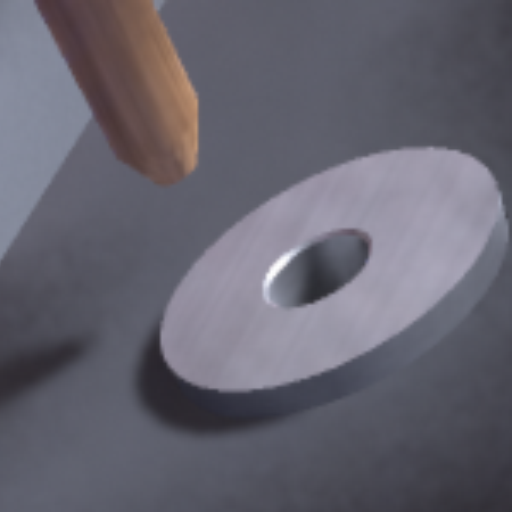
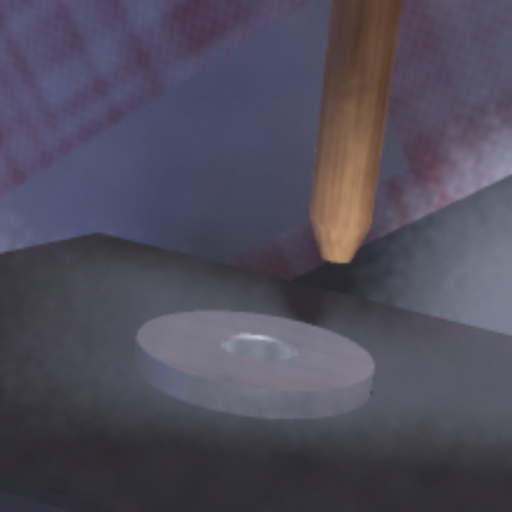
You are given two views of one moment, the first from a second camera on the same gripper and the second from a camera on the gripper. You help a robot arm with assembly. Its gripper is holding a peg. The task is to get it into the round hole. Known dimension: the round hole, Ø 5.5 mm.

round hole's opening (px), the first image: [316, 268]
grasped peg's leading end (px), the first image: [177, 171]
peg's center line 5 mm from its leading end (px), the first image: [141, 99]
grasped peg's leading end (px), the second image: [335, 259]
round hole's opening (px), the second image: [259, 347]
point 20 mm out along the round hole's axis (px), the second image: [285, 53]
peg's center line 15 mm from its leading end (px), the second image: [361, 48]
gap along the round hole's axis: 6.2 mm
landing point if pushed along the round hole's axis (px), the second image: [326, 333]
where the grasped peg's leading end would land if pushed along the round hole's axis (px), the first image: [215, 253]
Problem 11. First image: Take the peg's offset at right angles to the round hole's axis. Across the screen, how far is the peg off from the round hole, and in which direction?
4.5 mm to the left
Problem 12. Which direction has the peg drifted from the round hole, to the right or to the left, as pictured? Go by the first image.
It has drifted to the left.
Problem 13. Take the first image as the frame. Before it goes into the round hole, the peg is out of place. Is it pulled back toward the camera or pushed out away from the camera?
Pushed out
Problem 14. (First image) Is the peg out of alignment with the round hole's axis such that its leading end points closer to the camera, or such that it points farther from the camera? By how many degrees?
0°
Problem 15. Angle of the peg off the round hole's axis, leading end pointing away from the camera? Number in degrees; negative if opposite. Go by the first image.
0
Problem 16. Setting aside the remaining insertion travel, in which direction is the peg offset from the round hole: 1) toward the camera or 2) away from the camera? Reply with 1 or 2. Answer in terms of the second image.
2
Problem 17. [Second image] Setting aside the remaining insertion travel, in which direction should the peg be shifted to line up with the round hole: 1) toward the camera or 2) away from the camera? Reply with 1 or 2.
1
